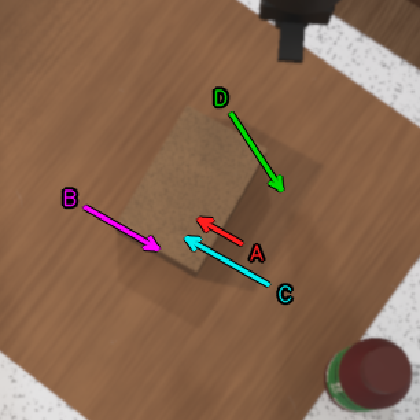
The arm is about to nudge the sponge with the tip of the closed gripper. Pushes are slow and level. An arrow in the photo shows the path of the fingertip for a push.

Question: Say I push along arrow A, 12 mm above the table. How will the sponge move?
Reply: It slides, and turns clockwise by about 10° (seen from above).
